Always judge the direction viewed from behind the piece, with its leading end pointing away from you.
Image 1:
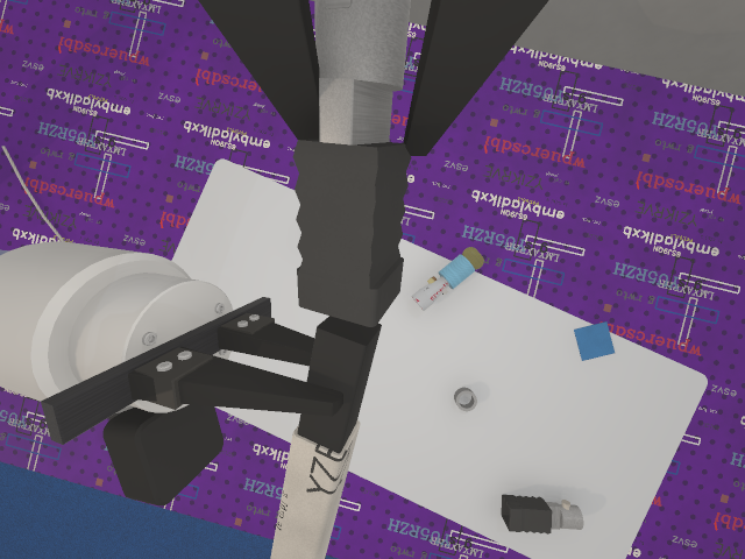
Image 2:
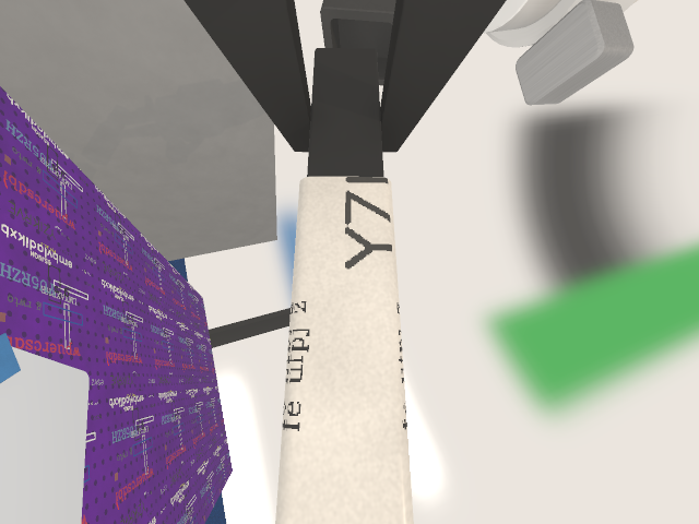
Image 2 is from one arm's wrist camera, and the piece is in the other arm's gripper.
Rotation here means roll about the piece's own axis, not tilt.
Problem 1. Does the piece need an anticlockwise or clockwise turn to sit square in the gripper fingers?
Anticlockwise
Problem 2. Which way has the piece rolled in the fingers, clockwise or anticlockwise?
Clockwise
